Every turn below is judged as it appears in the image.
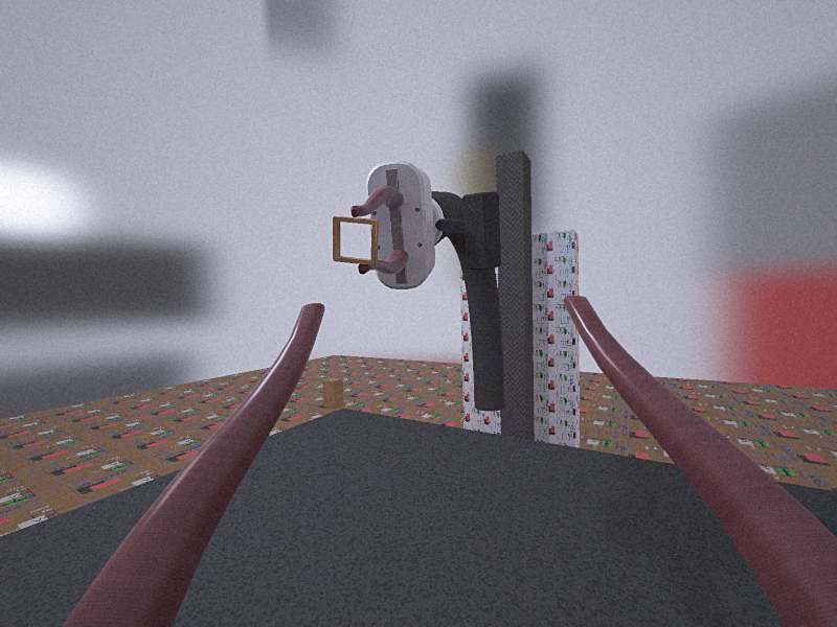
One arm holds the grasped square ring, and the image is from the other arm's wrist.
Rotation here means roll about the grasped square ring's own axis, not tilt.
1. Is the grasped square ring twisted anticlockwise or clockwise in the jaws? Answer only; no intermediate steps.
clockwise

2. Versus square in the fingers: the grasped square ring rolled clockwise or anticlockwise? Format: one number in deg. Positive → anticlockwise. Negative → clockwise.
-9

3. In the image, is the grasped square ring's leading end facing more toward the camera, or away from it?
toward
